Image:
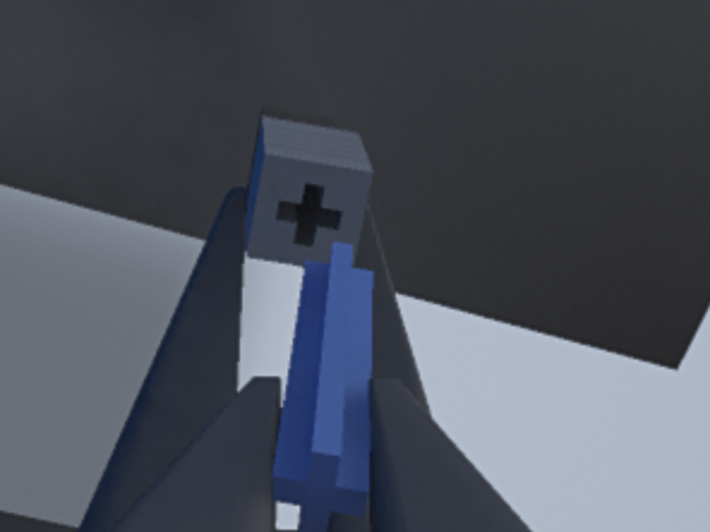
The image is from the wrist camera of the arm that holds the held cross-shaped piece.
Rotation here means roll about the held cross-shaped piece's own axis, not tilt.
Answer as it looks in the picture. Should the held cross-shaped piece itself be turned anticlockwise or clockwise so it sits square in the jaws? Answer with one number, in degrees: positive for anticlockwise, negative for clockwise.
9
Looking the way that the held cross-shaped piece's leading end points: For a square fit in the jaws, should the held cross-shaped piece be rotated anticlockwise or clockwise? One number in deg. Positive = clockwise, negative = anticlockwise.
-9
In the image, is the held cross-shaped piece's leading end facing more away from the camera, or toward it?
away
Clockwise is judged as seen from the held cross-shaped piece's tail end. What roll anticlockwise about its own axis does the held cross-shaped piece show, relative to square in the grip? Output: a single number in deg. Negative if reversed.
-9
